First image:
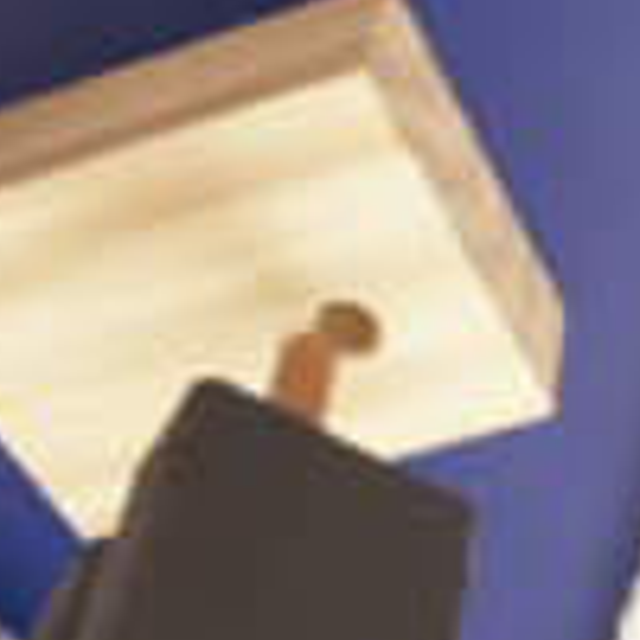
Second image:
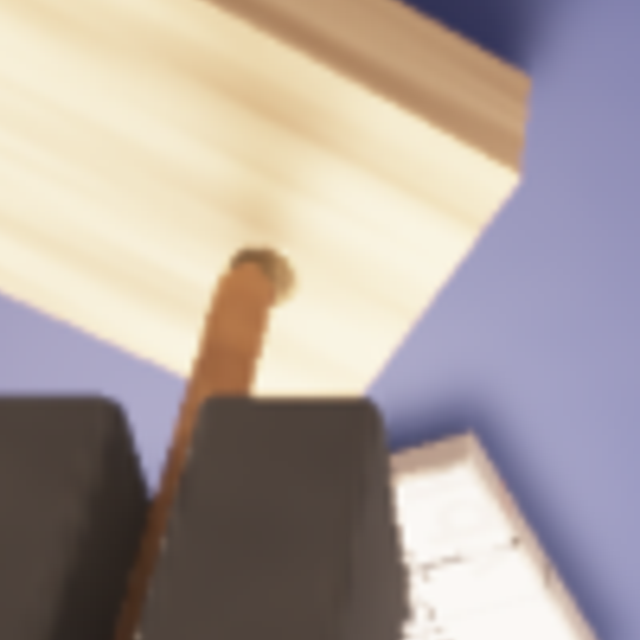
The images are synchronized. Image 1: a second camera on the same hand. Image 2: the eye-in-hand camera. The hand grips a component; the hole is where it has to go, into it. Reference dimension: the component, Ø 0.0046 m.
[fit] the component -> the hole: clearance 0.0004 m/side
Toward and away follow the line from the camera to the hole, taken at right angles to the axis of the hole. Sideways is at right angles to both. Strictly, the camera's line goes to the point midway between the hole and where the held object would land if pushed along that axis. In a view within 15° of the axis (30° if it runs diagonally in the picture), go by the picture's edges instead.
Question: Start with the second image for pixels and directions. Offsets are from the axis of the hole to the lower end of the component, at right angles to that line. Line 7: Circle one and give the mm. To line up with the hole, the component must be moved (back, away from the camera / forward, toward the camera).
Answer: Back, away from the camera, 2.0 mm

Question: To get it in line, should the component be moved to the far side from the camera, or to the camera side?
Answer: To the far side from the camera, 2.0 mm.
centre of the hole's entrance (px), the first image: x=344, y=331
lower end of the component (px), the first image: x=315, y=334
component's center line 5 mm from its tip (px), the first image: x=304, y=375
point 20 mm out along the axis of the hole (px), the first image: x=301, y=505
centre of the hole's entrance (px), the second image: x=260, y=276
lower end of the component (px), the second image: x=251, y=270
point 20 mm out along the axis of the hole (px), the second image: x=215, y=450
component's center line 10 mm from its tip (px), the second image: x=228, y=354
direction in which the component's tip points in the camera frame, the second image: [0.00, -0.73, 0.69]
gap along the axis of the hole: 2.0 mm
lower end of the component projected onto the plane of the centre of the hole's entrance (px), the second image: x=255, y=254
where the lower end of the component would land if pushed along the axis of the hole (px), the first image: x=319, y=318

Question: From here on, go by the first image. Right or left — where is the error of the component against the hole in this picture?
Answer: Left
